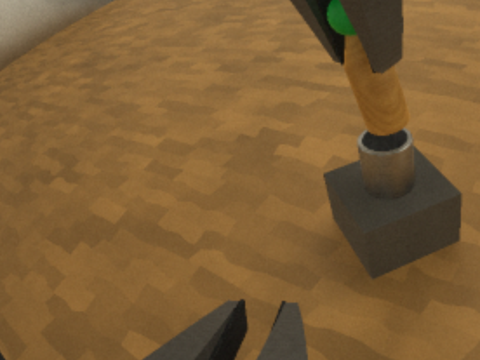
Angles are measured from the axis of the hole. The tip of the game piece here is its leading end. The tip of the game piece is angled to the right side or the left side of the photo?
It is angled to the right side.
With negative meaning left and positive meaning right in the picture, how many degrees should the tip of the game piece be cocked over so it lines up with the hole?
-10.3°
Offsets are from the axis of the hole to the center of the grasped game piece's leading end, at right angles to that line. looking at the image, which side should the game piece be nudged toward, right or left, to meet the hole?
left
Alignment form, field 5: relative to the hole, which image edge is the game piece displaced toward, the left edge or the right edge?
Right edge
